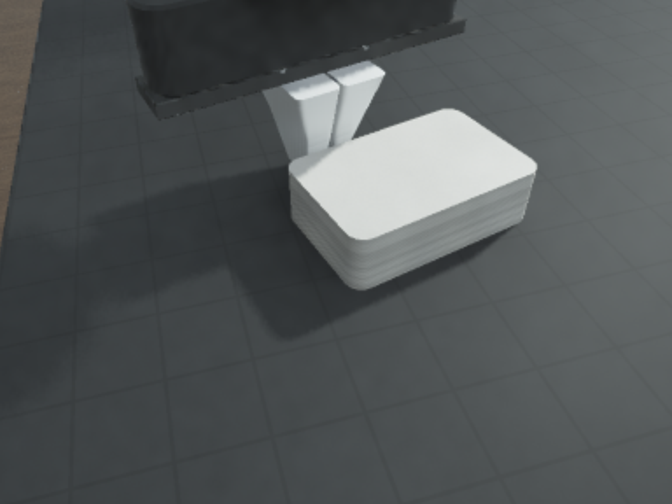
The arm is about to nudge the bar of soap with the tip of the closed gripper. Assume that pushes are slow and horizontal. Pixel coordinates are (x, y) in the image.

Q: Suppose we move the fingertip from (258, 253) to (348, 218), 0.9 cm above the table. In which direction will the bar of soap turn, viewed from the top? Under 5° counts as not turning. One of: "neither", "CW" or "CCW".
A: neither
